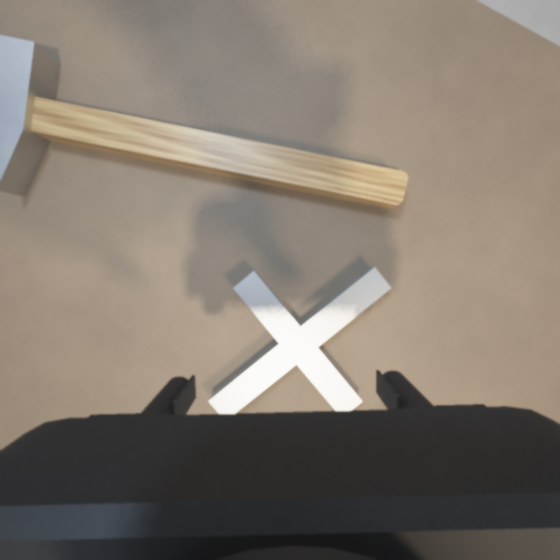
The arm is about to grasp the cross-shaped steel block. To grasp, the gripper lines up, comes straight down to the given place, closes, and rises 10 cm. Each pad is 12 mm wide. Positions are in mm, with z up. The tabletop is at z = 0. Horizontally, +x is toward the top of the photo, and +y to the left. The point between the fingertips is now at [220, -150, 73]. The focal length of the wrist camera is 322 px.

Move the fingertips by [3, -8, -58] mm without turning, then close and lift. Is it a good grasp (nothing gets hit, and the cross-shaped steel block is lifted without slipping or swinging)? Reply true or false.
false

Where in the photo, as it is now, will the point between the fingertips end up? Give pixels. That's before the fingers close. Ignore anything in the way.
[297, 343]

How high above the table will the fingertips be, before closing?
16 mm
